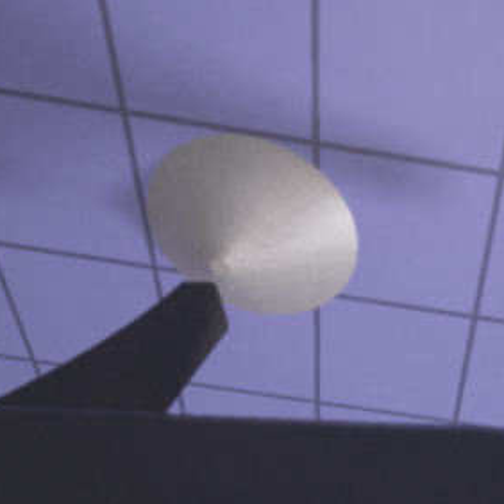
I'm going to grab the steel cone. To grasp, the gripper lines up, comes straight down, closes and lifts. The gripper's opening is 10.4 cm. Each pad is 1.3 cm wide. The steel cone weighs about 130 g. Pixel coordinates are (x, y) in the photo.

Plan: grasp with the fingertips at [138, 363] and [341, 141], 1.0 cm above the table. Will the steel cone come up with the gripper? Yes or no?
No
